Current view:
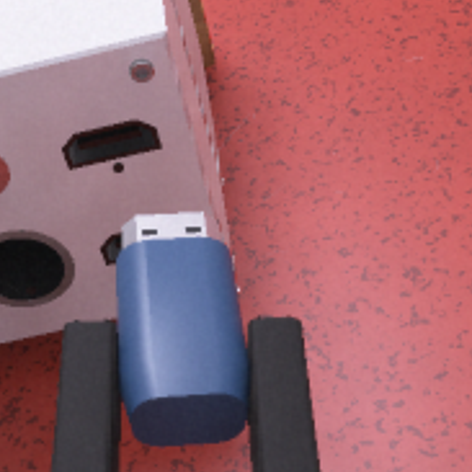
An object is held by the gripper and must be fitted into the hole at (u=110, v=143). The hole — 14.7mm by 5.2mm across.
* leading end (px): (169, 225)
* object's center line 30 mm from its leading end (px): (184, 373)
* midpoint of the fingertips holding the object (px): (183, 347)
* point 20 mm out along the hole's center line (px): (113, 219)
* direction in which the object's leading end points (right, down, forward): [-0.07, -0.64, 0.77]
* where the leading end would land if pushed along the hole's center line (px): (157, 102)
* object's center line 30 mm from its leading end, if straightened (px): (186, 382)
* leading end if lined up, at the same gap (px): (116, 267)

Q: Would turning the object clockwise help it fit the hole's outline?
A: No.

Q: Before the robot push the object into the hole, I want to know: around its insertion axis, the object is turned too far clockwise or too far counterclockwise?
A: Too far clockwise

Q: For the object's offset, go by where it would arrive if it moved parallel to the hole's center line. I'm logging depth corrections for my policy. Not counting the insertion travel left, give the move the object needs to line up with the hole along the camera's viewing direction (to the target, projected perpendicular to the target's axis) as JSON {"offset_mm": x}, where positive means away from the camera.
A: {"offset_mm": 7.6}

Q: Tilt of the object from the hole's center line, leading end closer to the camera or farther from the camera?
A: farther

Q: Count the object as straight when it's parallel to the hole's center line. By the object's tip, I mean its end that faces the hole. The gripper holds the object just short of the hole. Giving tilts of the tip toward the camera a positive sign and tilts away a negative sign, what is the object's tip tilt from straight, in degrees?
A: -3°

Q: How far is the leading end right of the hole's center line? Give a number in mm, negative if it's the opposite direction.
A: 8.4
